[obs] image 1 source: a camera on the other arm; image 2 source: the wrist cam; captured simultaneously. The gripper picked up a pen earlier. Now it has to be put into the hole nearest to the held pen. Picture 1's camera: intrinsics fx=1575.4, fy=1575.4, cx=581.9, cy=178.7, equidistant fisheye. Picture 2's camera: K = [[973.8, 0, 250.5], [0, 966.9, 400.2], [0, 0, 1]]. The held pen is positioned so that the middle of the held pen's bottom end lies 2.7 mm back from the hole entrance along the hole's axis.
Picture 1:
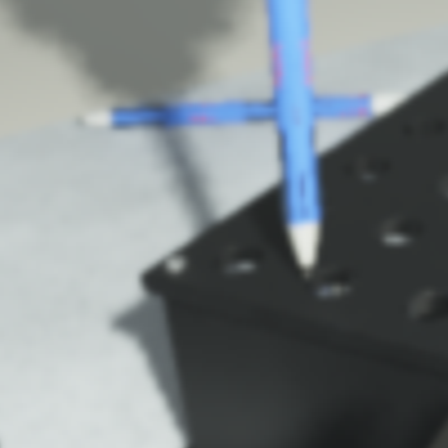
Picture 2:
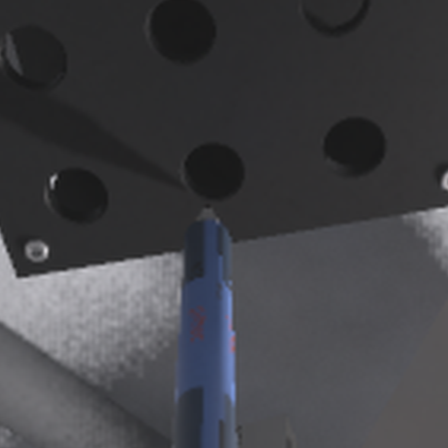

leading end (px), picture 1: [307, 277]
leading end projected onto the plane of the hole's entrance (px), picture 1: [309, 289]
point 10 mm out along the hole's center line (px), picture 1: [324, 234]
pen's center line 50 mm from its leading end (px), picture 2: [205, 369]
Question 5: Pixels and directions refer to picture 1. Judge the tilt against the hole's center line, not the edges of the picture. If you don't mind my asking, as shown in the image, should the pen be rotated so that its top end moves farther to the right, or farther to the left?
Its top end should move 2.6° farther to the left.
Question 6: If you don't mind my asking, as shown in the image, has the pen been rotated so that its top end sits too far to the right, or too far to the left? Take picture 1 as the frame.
Its top end sits 2.6° too far to the right.
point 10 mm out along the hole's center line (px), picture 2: [210, 198]
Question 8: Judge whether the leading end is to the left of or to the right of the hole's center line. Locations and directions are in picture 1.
left
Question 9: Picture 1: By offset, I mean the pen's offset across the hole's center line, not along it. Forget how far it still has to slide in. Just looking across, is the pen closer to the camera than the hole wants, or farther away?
closer
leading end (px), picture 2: [207, 206]
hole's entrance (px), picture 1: [330, 280]
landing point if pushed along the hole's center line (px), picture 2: [207, 199]
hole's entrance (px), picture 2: [212, 172]
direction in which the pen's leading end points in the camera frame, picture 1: [0.00, 0.91, 0.42]
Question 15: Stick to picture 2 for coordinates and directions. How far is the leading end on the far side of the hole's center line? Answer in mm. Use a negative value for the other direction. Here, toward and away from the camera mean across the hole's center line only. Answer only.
5
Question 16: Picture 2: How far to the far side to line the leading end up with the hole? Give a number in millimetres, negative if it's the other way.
-5
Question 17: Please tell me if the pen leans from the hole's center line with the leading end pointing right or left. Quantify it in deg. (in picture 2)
left, 1.6°
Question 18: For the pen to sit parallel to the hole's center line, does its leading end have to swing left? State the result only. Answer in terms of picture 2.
no
